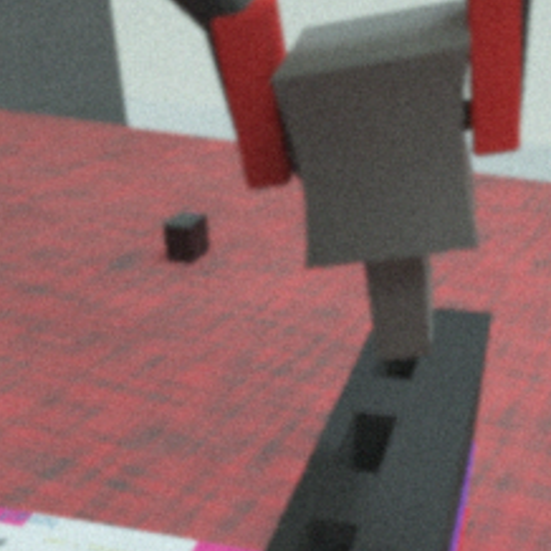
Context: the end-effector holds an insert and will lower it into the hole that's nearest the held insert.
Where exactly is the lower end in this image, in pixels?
x=406, y=328
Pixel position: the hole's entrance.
x=366, y=440
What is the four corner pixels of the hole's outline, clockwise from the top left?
x=355, y=411, x=398, y=416, x=378, y=473, x=330, y=467
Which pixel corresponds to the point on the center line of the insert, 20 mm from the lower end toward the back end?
x=394, y=213
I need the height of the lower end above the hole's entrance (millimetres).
27
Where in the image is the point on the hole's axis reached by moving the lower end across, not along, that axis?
x=371, y=313
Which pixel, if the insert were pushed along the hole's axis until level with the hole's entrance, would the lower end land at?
x=397, y=457
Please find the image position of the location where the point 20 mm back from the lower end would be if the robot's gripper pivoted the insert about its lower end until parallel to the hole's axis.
x=415, y=210
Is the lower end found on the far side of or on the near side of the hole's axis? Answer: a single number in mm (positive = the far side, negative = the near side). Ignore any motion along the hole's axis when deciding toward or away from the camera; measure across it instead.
-6
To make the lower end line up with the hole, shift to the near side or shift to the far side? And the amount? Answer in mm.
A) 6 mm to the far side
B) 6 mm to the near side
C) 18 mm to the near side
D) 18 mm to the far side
A
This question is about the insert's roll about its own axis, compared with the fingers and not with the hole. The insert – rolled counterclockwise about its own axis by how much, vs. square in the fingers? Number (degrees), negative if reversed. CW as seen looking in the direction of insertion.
0
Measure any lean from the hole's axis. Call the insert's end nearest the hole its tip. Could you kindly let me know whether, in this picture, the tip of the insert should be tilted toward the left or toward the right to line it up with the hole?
The tip should be tilted toward the left.
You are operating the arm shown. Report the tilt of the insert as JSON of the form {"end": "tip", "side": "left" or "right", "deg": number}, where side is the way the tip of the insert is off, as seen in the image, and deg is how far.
{"end": "tip", "side": "right", "deg": 10}
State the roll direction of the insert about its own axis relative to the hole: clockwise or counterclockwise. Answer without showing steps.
counterclockwise
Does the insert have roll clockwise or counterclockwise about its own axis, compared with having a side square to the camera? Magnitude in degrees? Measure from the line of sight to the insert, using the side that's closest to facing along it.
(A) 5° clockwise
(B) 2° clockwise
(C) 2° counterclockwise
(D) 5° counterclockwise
A
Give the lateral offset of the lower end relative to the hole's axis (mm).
9
